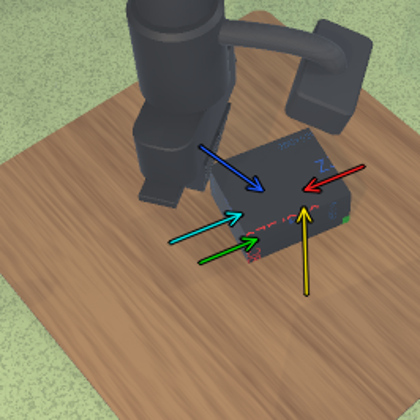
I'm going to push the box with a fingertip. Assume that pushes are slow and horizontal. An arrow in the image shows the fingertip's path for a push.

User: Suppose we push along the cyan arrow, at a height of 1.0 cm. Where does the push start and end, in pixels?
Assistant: From [170, 242] to [240, 214]

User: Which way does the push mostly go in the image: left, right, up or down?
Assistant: right

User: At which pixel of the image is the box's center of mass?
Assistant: [279, 193]

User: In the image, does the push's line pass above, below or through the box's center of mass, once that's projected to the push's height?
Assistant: Through it

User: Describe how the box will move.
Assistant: It slides along with almost no turn.
